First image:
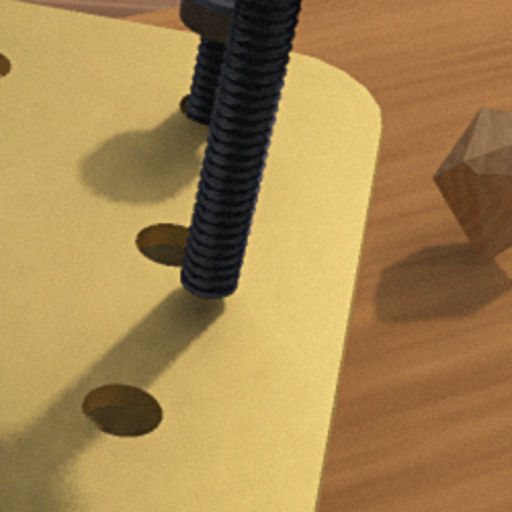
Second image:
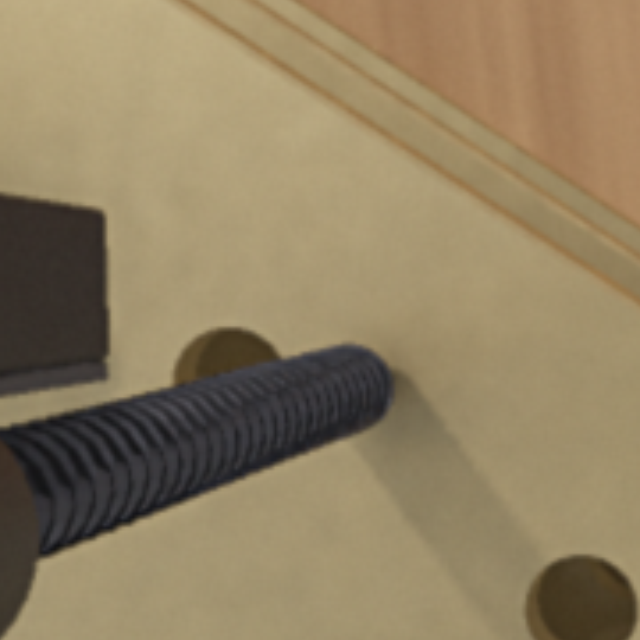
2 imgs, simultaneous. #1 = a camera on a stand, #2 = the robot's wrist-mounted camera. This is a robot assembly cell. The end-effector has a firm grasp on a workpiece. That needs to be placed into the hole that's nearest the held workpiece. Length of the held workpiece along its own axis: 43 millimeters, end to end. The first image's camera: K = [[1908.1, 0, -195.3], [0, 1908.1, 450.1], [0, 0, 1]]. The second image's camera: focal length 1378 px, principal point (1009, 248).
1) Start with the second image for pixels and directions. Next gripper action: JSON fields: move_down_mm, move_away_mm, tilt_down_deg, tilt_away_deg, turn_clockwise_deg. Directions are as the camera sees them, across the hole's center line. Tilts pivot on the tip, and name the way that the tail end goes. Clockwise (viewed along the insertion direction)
{"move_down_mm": -2.5, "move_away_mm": 8.2, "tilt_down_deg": 0, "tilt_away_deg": 0, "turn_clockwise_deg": 0}
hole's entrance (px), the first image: (171, 244)
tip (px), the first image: (208, 282)
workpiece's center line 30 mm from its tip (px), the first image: (265, 17)
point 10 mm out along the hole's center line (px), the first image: (187, 164)
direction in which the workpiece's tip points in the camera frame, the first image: [-0.03, 0.73, 0.68]
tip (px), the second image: (351, 387)
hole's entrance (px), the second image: (230, 383)
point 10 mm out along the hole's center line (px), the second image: (139, 407)
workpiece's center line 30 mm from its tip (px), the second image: (43, 486)
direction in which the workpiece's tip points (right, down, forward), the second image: [-0.03, -0.04, 1.00]
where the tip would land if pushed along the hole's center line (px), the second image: (361, 384)
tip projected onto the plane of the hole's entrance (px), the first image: (205, 294)
